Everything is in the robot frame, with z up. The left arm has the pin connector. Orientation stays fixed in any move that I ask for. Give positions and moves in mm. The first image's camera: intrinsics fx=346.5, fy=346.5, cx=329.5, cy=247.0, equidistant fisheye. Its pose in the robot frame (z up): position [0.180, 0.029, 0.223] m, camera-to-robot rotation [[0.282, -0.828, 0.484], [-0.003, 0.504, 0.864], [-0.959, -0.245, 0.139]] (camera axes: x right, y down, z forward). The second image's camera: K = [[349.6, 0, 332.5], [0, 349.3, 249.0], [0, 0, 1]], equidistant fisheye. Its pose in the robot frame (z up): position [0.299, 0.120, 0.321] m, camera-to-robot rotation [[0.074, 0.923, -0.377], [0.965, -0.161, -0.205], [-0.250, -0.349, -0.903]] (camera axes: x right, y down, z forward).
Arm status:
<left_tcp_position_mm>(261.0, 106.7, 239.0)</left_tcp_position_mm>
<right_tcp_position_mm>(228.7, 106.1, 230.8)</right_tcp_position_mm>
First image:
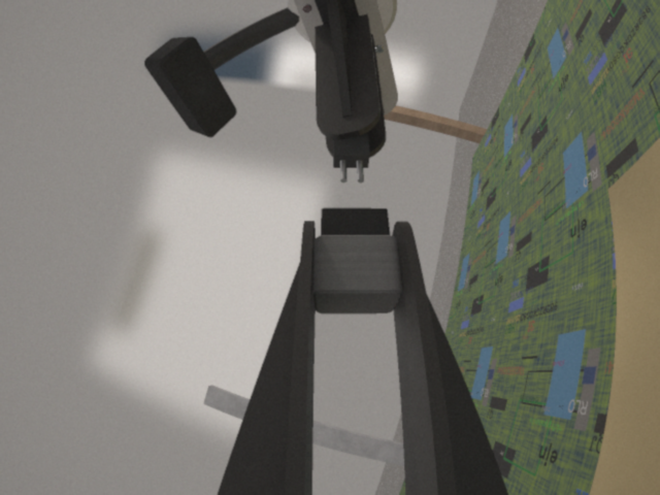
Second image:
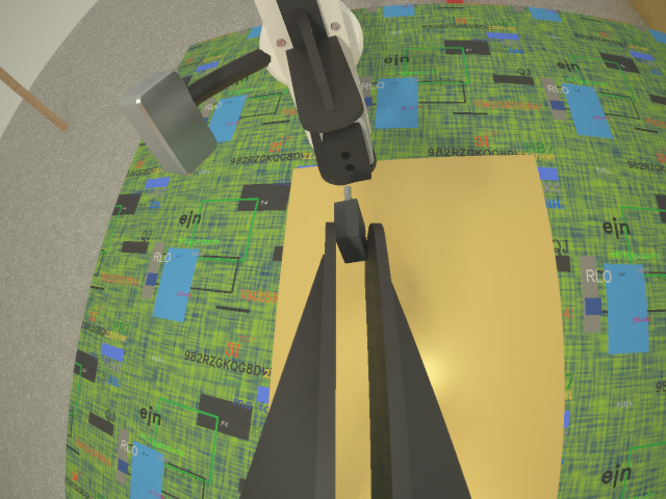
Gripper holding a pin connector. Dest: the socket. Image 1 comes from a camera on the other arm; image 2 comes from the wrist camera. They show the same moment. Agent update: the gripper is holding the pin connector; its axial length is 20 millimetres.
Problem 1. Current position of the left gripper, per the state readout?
(261.0, 106.7, 239.0)
